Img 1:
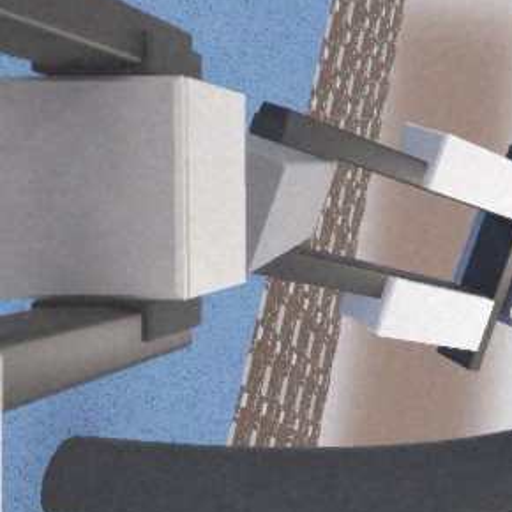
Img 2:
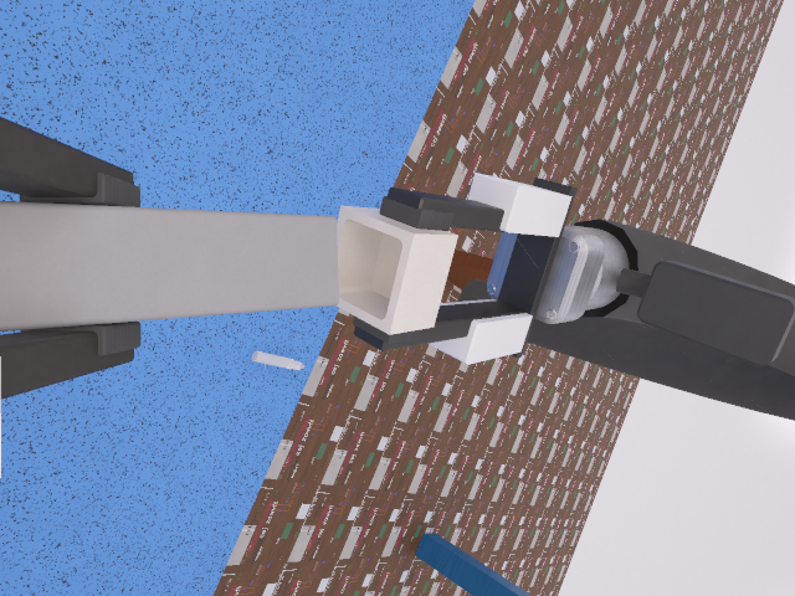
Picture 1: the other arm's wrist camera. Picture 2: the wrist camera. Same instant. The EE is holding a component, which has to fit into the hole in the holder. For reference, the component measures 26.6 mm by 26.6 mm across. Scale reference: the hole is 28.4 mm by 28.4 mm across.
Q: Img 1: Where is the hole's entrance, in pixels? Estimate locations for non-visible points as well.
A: [151, 188]
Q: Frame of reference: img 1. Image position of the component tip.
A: [205, 201]
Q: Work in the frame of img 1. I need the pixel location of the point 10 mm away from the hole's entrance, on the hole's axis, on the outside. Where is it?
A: [176, 188]
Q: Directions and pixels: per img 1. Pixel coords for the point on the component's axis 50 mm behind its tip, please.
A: [258, 191]
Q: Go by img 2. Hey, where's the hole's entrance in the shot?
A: [364, 268]
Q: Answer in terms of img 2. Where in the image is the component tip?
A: [313, 261]
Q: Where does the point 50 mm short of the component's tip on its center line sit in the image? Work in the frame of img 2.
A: [147, 264]
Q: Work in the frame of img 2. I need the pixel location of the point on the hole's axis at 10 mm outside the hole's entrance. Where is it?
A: [343, 269]
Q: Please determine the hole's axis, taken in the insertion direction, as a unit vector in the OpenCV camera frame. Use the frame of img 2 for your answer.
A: [0.65, -0.06, 0.76]
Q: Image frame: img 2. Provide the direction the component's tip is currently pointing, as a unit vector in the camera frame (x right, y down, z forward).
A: [0.75, -0.06, 0.65]
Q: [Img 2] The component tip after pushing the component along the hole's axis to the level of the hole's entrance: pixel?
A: [365, 260]
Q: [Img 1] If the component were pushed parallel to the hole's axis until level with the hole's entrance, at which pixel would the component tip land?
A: [150, 203]
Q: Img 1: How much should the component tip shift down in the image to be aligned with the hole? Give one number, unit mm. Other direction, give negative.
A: -2.7
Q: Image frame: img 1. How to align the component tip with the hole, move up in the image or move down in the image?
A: Up
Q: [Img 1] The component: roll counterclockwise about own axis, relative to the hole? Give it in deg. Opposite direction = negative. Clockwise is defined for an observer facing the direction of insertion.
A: 19.7
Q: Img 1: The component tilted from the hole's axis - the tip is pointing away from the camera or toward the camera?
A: Toward
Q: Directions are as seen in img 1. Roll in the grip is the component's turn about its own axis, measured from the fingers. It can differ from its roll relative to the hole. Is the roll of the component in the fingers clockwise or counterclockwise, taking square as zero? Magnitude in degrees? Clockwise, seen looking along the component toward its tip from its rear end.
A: Clockwise, 0.2°
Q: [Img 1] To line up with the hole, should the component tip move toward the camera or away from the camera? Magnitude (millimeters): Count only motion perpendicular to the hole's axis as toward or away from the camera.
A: Toward, 0.3 mm
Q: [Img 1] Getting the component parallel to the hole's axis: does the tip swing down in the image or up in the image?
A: Up
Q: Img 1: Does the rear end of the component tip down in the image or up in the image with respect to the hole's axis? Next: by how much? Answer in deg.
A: Up, 2.6°
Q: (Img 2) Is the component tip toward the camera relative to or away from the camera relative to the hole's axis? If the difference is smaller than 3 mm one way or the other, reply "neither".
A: neither
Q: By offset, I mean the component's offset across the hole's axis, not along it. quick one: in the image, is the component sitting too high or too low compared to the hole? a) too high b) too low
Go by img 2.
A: a
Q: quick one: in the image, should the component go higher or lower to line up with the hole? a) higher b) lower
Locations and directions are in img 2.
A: b
